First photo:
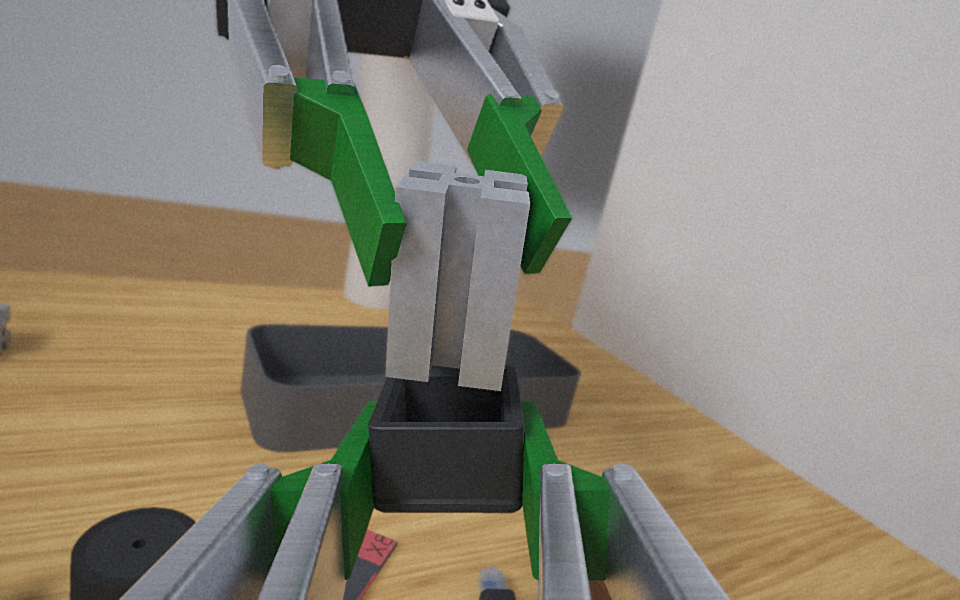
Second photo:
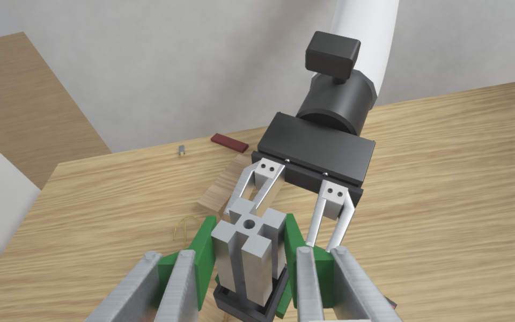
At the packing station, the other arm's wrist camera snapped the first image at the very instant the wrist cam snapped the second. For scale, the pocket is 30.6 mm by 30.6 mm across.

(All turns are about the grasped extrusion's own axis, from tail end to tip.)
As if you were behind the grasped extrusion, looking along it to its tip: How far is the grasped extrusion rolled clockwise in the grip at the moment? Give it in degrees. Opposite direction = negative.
28
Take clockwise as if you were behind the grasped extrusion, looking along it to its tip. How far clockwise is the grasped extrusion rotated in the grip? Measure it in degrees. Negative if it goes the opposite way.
28
